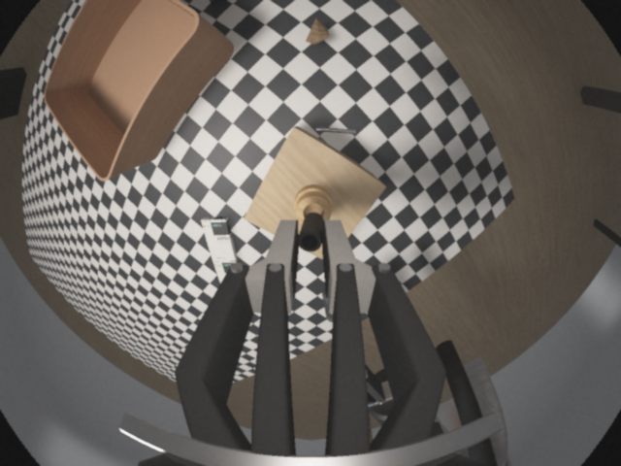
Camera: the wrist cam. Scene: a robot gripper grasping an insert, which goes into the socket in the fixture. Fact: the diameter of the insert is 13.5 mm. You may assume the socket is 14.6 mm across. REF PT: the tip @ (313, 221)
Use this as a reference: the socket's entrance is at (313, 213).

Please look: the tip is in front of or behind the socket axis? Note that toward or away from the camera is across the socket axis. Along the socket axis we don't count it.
behind
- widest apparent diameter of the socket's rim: 21 px
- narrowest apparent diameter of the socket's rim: 19 px
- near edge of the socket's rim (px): (313, 203)
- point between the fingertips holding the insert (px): (310, 234)
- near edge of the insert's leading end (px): (313, 212)
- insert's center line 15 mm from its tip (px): (311, 232)
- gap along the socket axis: 9.5 mm
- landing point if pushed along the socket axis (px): (313, 215)
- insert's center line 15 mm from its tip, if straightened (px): (314, 232)
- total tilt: 6 deg
